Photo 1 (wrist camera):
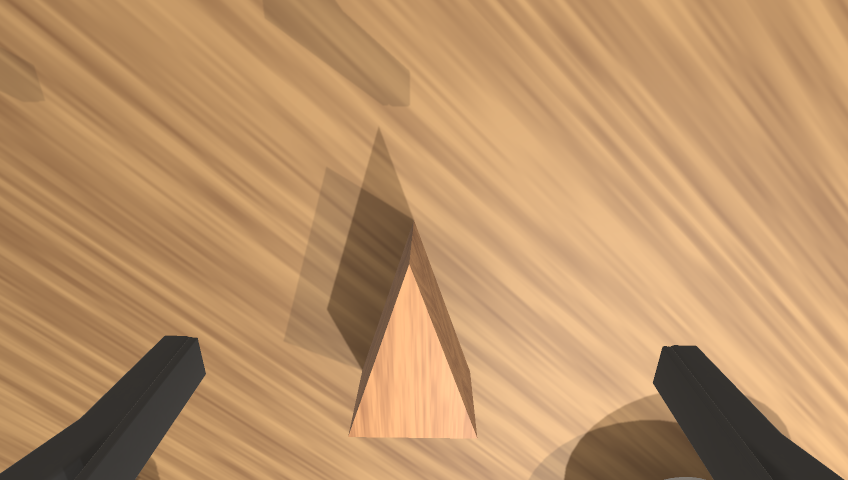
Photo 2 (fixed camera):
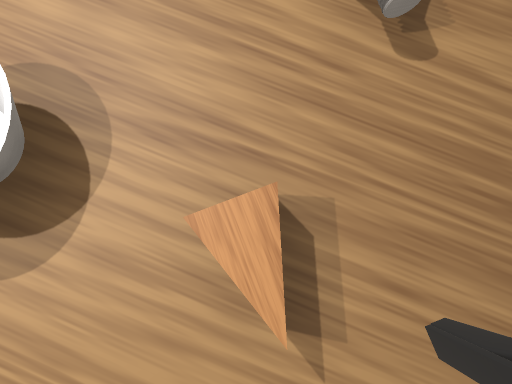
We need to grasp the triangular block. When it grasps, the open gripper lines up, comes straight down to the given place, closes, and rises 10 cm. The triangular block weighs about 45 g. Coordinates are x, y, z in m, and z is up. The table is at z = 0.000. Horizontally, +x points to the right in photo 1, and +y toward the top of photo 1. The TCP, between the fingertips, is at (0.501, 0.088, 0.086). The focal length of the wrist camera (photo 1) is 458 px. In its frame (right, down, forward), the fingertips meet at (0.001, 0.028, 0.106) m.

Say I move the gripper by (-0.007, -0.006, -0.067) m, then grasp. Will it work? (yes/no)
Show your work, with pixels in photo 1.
Open fingertips: (270, 253) and (554, 257)
Their height above the table: 0.019 m
Way in: clear.
The fingers overlap it by 0.020 m from their tips.
Width at the pads: 0.007 m
Once gripped, the pads press on it about 20° from head-on.
Weight: about 45 g
Center of mass: (413, 353), 0.044 m horizontally from the middle of where it's gripped
The pads can hold that.
Answer: yes
